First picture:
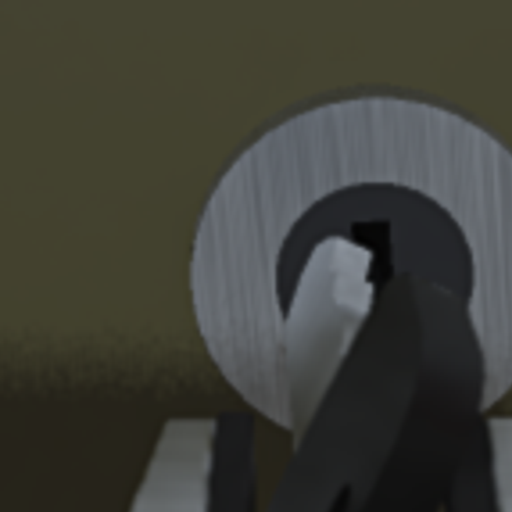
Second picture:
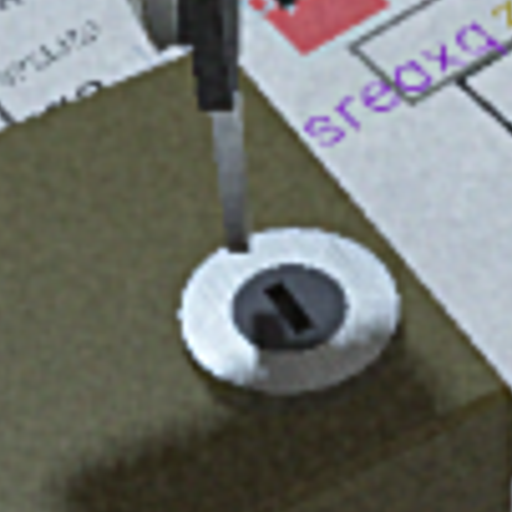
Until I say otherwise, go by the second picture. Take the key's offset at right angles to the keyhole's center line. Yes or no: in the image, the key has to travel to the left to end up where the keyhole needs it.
No
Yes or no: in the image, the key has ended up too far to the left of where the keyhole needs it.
Yes
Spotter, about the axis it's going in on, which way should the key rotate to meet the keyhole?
Counterclockwise
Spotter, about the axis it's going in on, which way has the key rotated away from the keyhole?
Clockwise
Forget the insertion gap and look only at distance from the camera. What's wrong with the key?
Too far from the camera.
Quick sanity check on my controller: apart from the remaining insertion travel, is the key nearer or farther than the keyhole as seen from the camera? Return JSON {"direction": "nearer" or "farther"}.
{"direction": "farther"}
